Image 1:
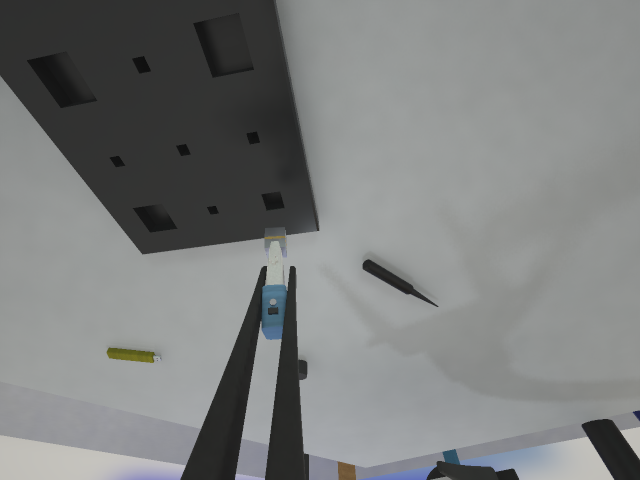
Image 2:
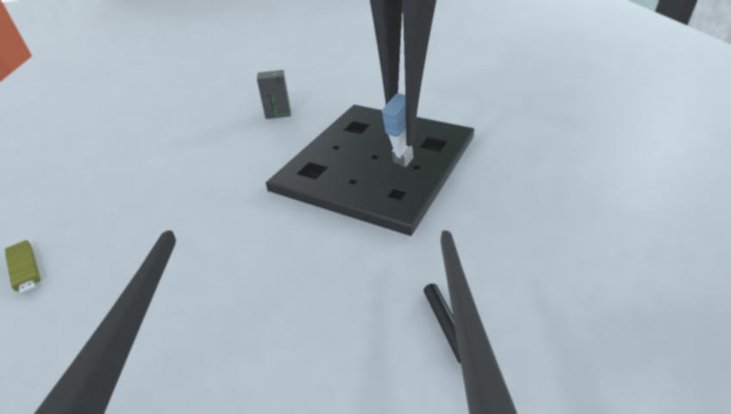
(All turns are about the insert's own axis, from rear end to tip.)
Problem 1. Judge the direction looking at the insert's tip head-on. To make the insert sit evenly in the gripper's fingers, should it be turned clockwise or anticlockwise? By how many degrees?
1 degree clockwise

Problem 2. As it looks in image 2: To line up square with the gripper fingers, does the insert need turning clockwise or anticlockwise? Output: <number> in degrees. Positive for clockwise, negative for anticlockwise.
-1

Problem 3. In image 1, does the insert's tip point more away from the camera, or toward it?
away
